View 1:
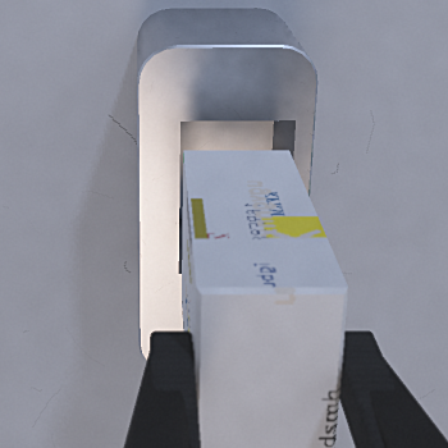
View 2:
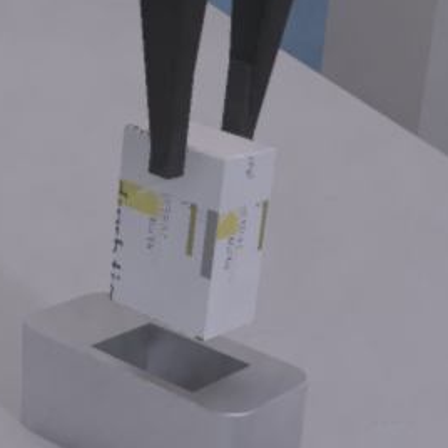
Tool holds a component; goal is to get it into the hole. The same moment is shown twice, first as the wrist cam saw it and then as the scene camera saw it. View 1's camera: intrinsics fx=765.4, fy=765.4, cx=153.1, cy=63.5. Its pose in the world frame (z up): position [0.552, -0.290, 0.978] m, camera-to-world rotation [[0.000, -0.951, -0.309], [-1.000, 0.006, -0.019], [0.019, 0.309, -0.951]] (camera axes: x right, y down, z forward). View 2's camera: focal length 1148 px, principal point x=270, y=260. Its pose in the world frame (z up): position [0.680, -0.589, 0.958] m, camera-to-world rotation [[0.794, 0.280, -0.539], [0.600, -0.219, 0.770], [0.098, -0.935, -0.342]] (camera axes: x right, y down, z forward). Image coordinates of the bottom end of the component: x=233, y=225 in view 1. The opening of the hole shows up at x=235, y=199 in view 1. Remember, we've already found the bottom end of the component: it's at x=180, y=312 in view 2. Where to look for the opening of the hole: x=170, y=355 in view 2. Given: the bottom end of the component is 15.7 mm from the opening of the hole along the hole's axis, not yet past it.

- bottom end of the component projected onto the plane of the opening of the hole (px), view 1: x=226, y=196
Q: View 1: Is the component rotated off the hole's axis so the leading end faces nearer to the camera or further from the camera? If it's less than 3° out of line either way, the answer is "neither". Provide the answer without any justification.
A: neither
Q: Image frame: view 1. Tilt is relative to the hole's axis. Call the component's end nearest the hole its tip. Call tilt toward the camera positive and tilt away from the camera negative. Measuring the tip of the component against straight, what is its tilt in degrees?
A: -2°
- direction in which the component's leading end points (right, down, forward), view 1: [0.00, -0.28, 0.96]
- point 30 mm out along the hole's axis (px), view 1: x=250, y=260
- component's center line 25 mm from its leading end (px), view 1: x=244, y=280
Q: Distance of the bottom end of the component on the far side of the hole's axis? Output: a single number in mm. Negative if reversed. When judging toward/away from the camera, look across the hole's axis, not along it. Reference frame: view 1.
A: -1.6
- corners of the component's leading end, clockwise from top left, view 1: x=186, y=152, x=285, y=152, x=277, y=294, x=184, y=294
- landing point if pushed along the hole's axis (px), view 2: x=177, y=354
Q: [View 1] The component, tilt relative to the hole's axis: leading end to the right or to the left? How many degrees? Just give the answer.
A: 1° right
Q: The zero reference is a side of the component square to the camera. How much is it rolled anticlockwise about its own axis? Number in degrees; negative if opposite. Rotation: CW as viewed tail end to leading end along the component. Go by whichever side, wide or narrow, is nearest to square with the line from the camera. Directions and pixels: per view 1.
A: -12
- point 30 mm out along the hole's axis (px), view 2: x=176, y=273
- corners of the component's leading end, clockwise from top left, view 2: x=112, y=300, x=160, y=285, x=249, y=323, x=202, y=341
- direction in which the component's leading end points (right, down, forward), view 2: [-0.13, 0.93, 0.34]
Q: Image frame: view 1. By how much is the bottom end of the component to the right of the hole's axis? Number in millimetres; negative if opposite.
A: -2.1
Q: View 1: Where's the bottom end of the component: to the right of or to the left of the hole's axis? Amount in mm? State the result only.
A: 2.1 mm left
